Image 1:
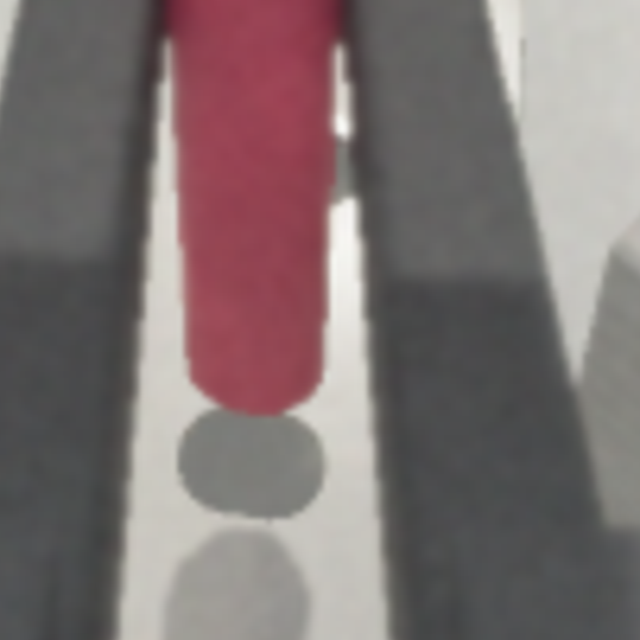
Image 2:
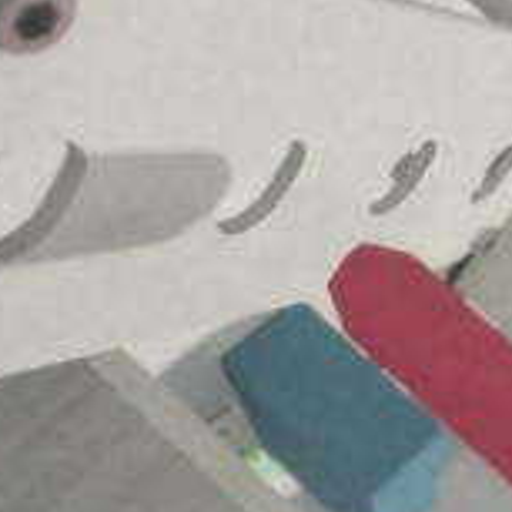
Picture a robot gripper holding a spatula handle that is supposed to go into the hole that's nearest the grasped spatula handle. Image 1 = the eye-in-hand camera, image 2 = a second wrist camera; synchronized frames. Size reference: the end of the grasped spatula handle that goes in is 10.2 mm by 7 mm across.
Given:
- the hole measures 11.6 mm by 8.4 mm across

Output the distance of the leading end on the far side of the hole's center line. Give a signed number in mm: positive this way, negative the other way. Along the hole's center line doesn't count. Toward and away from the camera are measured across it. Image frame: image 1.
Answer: 0.6
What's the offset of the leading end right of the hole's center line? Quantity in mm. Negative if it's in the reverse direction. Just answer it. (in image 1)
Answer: 0.4
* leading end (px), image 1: (255,386)
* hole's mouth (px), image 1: (251,461)
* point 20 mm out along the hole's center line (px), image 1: (250,333)
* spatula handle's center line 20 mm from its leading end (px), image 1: (254,244)
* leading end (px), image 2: (349,266)
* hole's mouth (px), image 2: (261,188)
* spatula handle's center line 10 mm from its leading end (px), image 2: (427,337)
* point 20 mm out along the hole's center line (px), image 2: (418,330)
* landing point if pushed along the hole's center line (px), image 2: (264,190)
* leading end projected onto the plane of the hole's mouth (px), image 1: (256,453)
